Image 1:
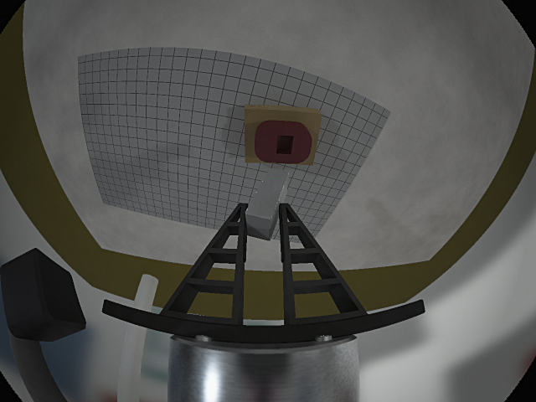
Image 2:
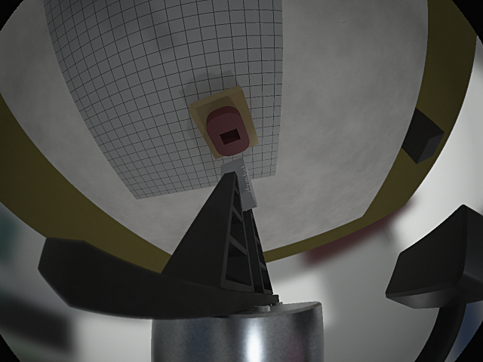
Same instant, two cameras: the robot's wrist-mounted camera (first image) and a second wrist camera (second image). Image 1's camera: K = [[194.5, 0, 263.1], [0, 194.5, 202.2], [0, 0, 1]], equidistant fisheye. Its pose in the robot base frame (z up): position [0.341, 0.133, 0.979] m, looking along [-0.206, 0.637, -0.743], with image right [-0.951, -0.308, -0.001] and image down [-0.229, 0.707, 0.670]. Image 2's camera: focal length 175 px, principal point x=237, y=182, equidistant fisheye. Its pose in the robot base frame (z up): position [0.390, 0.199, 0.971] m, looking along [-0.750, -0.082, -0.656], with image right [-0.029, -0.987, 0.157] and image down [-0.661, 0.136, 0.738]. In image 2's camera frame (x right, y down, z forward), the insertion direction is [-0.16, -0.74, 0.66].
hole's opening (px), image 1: x=284, y=144
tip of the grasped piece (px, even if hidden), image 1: x=278, y=180
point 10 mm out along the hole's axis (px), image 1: x=286, y=150
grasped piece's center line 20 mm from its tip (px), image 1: x=268, y=203
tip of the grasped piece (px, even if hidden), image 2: x=234, y=167
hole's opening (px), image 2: x=230, y=136
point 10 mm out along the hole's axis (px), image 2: x=231, y=143
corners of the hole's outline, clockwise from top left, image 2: x=219, y=134, x=236, y=128, x=240, y=139, x=224, y=144
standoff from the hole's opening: 46.2 mm
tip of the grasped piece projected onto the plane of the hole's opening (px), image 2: x=226, y=130
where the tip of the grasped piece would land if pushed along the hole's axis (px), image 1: x=274, y=145

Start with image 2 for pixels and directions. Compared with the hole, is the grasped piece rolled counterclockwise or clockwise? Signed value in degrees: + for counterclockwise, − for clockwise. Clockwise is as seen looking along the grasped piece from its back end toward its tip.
2

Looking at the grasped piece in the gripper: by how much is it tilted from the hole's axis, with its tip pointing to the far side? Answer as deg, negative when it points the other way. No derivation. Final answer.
17

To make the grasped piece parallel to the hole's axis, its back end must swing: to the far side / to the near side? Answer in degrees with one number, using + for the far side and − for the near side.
17

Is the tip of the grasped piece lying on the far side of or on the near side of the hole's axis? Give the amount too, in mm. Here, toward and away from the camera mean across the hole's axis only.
7.4 mm to the near side

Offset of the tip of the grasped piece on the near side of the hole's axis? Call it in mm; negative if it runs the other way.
7.4
